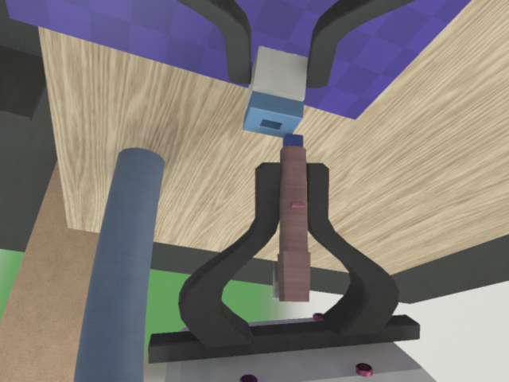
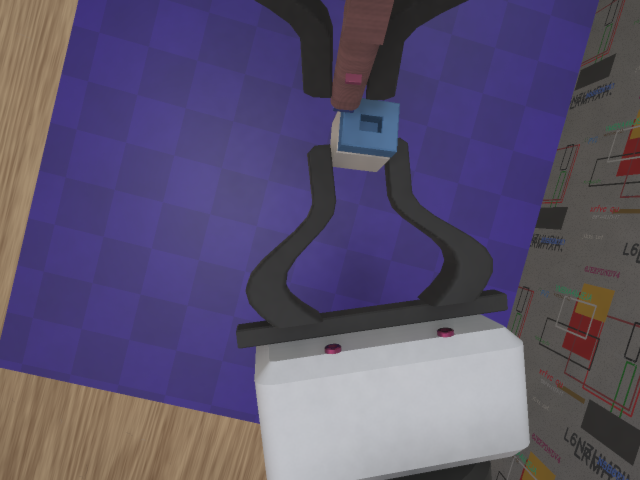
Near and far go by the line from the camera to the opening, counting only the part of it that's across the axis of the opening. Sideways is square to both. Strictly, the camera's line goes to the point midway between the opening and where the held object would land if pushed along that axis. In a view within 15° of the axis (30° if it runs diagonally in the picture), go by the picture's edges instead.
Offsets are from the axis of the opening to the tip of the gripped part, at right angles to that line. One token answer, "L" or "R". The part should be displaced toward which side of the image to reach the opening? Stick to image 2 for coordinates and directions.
R

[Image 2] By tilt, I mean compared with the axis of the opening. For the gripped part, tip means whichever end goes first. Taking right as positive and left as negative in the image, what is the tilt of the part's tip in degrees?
5°

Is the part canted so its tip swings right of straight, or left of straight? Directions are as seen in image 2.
Right

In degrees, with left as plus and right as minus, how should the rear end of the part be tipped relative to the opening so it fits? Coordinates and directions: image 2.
-5°

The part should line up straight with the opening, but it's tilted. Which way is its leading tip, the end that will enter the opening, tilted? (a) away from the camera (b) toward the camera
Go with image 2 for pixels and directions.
a

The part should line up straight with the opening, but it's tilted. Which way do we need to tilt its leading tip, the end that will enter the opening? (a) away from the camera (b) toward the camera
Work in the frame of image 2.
b

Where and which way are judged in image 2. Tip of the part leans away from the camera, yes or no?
Yes
